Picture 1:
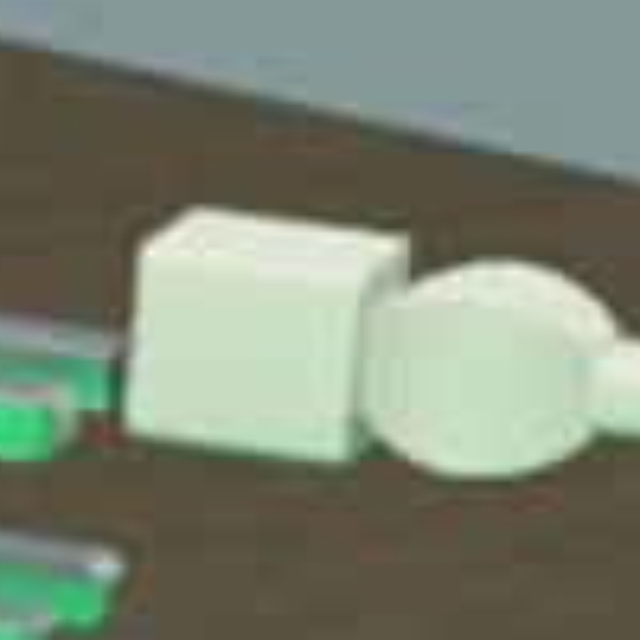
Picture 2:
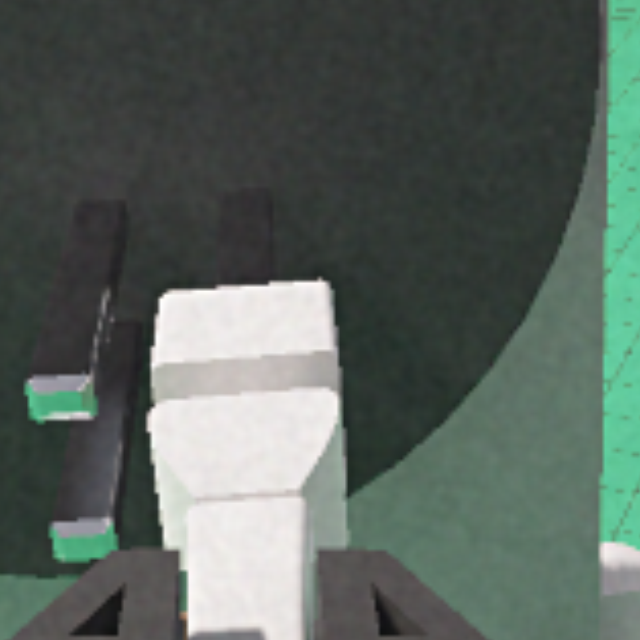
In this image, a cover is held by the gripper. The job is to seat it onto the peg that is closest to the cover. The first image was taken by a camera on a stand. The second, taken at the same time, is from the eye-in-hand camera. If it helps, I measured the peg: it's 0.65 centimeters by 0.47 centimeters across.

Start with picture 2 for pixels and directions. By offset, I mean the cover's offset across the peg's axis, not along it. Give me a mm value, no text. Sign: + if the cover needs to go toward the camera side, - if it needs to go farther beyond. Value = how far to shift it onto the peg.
-4

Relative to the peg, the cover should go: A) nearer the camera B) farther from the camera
B

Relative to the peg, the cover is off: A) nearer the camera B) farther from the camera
A
